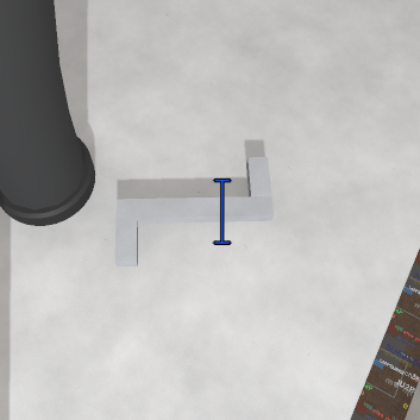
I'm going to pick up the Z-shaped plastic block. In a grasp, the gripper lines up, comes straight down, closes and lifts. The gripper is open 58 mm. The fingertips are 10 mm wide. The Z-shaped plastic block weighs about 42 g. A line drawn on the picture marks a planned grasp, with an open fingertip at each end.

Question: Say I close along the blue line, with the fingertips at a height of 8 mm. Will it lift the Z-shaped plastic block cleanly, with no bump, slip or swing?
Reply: Yes.
